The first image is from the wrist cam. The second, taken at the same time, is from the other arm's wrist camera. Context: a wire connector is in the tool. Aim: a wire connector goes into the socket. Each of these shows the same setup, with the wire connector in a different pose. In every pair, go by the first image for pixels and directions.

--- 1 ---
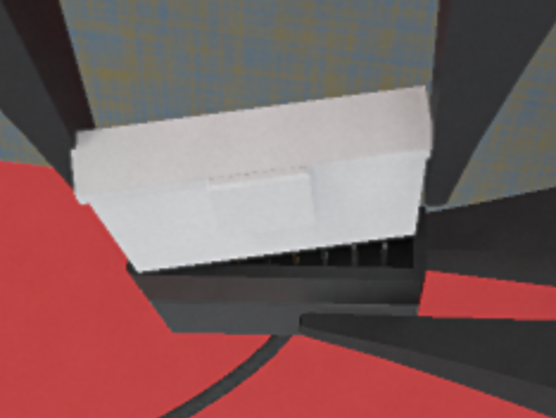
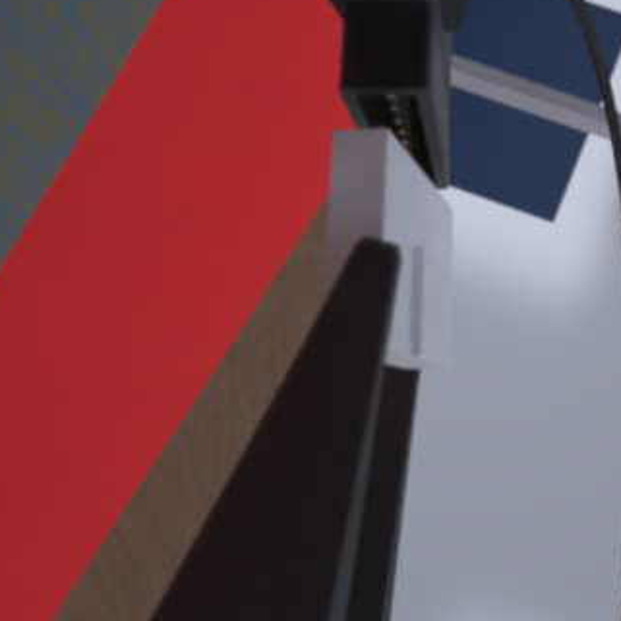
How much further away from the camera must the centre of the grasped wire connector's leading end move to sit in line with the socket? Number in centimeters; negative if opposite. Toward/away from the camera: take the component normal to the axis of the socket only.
0.0
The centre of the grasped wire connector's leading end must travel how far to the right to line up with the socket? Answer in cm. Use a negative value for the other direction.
0.0
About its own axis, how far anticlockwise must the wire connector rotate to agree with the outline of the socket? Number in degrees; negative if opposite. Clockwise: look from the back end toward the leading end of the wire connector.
-9
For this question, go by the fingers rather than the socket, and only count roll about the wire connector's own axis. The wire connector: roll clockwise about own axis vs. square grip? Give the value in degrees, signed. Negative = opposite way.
-9
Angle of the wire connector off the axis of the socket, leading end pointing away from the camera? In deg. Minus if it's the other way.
0
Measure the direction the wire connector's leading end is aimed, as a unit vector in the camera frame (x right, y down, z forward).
[0.01, 0.17, 0.99]

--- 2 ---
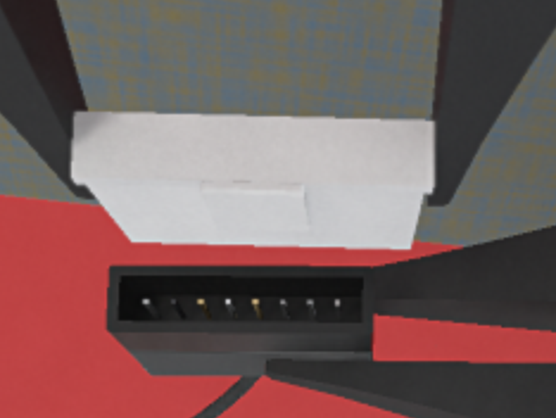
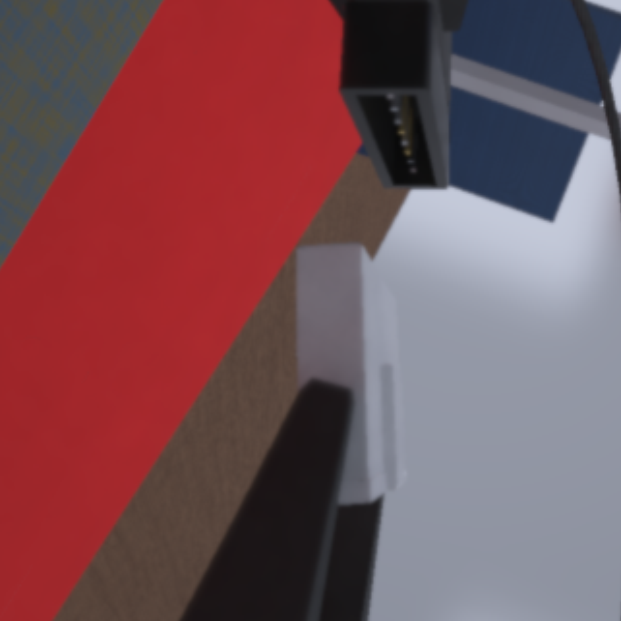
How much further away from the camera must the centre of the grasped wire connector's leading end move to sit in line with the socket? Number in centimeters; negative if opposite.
-0.2
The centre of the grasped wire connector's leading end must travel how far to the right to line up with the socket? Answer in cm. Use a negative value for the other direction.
-0.8
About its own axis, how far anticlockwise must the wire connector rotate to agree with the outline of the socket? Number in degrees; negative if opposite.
1
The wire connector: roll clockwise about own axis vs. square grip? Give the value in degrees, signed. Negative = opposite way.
0
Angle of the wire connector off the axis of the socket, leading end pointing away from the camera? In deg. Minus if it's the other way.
5
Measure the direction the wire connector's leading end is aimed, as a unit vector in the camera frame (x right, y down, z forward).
[-0.01, 0.09, 1.00]

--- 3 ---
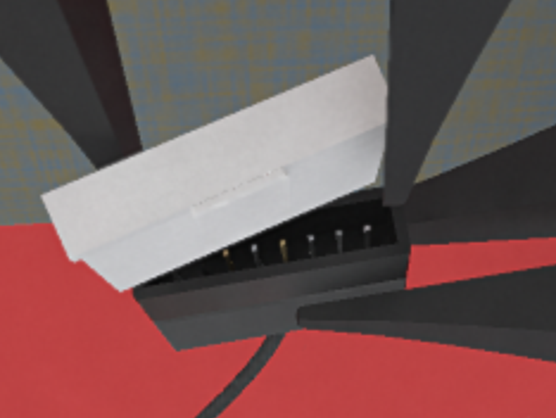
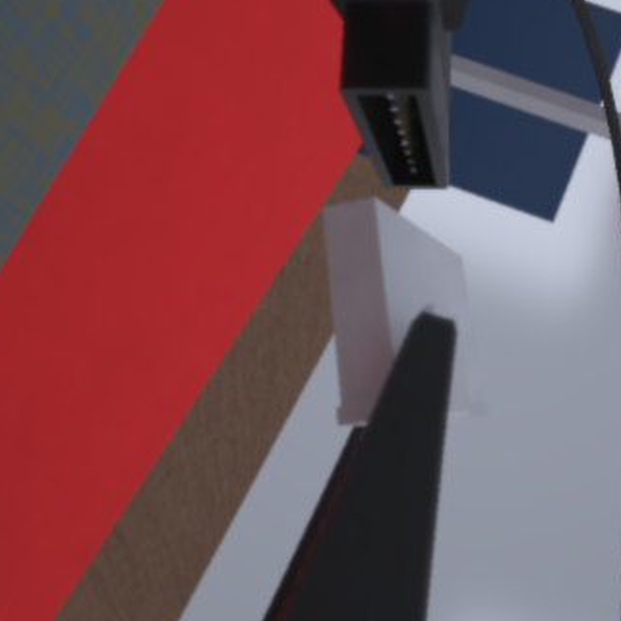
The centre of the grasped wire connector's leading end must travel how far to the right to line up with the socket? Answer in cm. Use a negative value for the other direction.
0.3
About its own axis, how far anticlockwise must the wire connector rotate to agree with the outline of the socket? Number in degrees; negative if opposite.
-14
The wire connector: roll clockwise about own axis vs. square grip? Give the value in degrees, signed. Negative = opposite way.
-26
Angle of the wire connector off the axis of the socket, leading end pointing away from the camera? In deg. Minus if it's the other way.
9
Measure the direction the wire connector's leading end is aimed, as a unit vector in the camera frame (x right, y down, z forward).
[-0.06, 0.02, 1.00]
